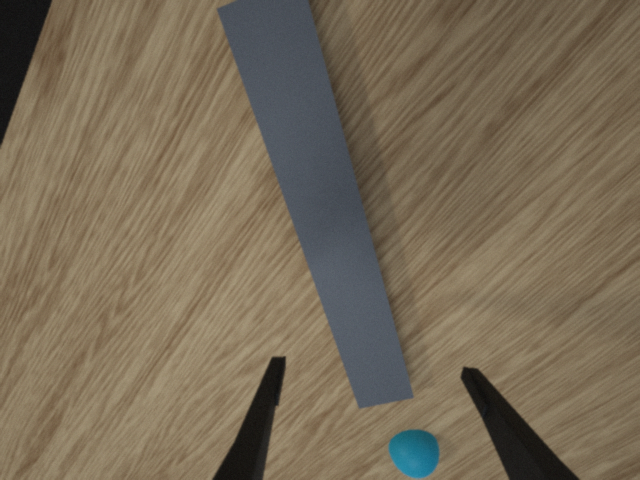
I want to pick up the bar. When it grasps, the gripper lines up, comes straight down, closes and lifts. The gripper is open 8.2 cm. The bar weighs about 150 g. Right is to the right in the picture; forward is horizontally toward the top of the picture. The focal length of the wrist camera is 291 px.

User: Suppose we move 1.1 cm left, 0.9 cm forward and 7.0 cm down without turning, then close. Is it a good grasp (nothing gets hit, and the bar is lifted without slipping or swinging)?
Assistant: Yes

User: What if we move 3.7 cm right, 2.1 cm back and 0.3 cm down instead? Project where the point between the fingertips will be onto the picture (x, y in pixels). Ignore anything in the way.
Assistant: [443, 396]
